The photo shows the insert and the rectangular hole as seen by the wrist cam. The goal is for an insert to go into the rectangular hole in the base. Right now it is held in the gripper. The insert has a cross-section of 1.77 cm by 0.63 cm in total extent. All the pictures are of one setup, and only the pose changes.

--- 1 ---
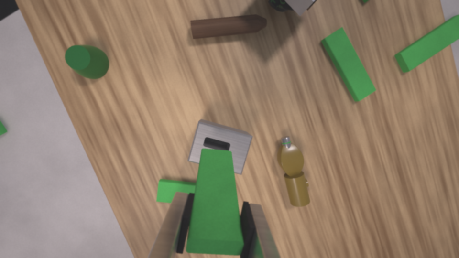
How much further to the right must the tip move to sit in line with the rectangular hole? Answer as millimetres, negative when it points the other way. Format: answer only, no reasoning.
0.6
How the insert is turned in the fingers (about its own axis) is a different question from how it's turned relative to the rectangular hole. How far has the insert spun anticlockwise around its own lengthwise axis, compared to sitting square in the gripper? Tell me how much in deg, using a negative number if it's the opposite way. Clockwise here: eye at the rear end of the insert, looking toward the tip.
4
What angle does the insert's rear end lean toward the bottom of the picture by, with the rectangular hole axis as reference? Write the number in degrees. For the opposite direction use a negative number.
16
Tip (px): (216, 154)
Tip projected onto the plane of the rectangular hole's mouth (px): (215, 147)

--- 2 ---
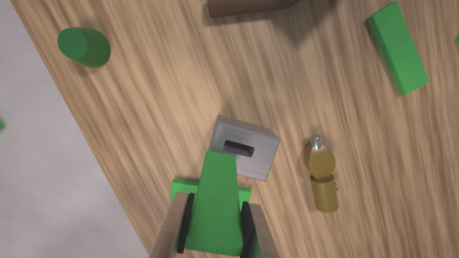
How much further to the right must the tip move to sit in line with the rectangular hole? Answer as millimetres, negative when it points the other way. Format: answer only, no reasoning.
11.4
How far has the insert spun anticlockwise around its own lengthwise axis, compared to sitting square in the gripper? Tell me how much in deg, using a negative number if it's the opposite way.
0
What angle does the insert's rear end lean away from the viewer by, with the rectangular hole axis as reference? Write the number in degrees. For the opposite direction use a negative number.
6
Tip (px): (220, 157)
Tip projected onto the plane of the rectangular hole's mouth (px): (220, 156)
